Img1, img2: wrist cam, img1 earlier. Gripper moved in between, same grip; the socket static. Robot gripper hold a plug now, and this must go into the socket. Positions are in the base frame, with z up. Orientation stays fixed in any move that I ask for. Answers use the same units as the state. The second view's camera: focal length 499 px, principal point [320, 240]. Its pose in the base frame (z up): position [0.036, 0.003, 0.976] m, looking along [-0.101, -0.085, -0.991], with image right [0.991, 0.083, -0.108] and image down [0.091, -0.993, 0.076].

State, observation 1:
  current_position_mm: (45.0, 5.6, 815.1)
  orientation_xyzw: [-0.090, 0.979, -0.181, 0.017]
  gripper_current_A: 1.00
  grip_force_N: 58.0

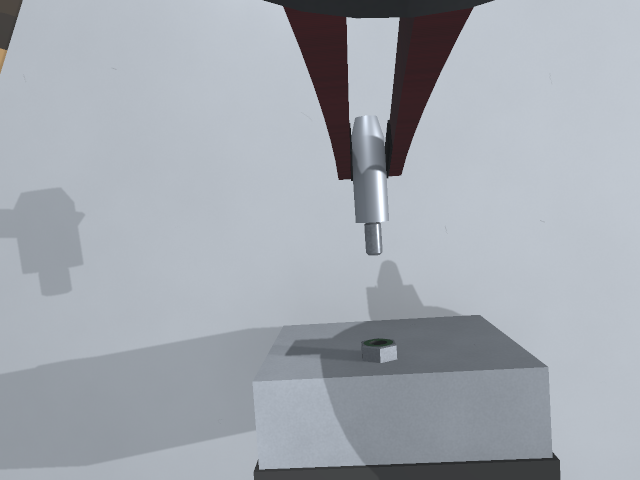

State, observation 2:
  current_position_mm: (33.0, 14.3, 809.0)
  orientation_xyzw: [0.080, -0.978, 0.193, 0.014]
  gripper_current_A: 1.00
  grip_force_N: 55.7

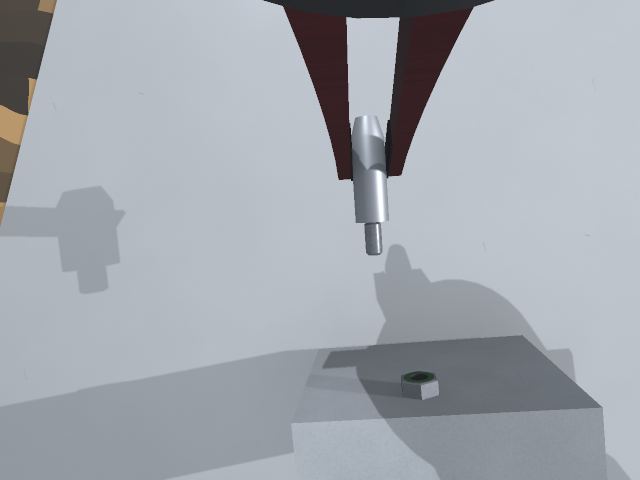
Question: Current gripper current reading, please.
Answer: 1.00 A
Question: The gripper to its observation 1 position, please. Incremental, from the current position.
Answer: (12.0, -8.7, 6.1)
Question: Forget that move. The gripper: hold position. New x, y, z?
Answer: (33.0, 14.3, 809.0)
